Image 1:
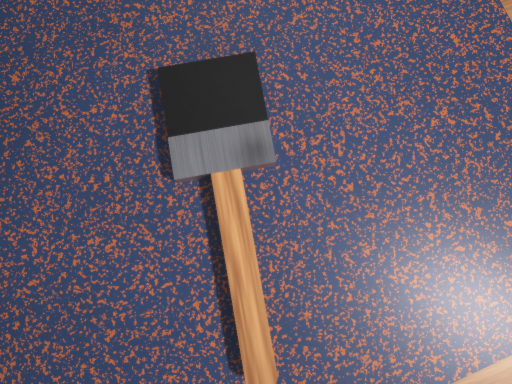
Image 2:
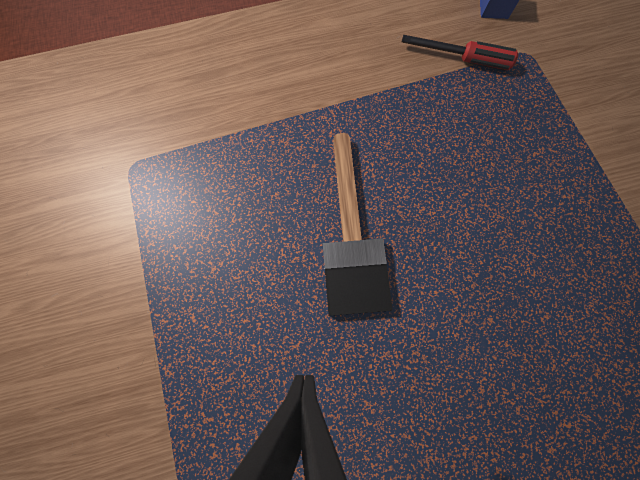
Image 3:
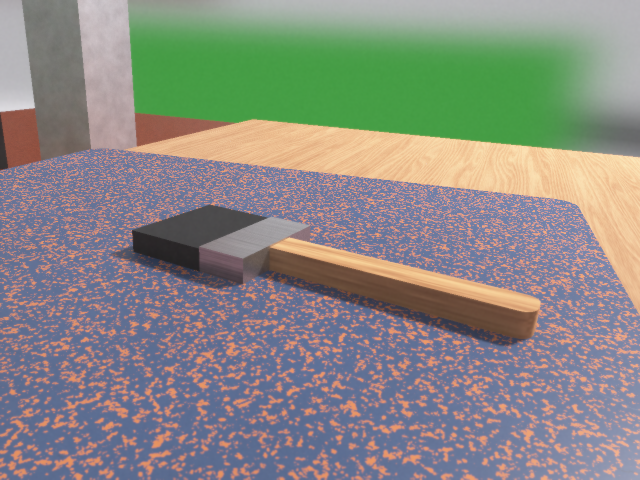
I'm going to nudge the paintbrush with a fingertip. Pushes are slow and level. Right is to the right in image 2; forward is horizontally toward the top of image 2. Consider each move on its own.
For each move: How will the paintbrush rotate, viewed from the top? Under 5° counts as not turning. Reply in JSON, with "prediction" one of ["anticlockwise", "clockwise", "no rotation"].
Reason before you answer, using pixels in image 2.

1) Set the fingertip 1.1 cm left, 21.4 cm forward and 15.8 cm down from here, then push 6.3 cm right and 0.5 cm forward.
Center of mass: [352, 242]
Path: [307, 154] to [363, 150]
Looking along the push, its line passes 10.5 cm left of the center of mass.
Pushing on the left turns it clockwise.
Answer: {"prediction": "clockwise"}

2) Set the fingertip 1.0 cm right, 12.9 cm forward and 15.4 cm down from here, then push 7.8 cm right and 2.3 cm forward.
Center of mass: [352, 242]
Path: [326, 226] to [400, 205]
Looking along the push, its line passes 2.3 cm left of the center of mass.
Pushing on the left turns it clockwise.
Answer: {"prediction": "clockwise"}

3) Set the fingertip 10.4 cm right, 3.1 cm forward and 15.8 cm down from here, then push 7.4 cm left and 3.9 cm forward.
Center of mass: [352, 242]
Path: [424, 324] to [346, 283]
Looking along the push, its line passes 4.1 cm left of the center of mass.
Pushing on the left turns it clockwise.
Answer: {"prediction": "clockwise"}
